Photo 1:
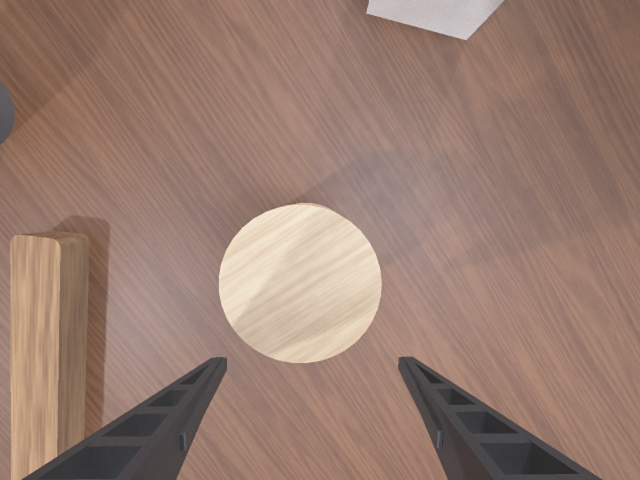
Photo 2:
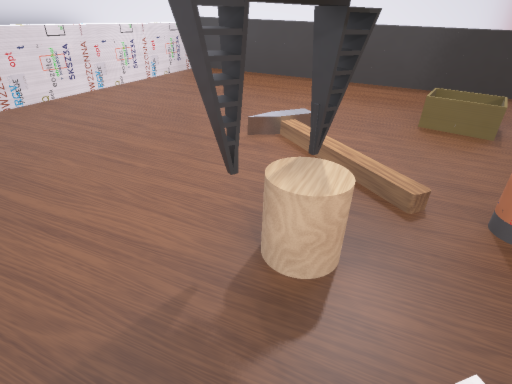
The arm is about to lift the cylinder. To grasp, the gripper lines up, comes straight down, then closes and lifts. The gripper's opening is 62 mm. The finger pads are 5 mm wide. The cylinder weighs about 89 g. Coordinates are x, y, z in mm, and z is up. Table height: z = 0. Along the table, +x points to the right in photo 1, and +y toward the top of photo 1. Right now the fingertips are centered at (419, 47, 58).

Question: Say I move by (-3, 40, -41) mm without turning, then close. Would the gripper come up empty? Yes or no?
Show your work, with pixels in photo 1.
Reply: Open fingertips: (242, 239) and (372, 240)
Their height above the table: 17 mm
Way in: clear.
The fingers overlap it by 44 mm from their tips.
Width at the pads: 52 mm
Once gripped, the pads press on it about 15° from head-on.
Weight: about 89 g
Center of mass: (303, 267), 11 mm horizontally from the middle of where it's gripped
The pads can hold that.
Answer: No

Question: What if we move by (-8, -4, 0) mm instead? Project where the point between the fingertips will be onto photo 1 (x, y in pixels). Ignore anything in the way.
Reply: (291, 374)

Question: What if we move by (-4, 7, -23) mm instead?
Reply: (304, 320)

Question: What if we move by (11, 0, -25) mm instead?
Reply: (338, 333)
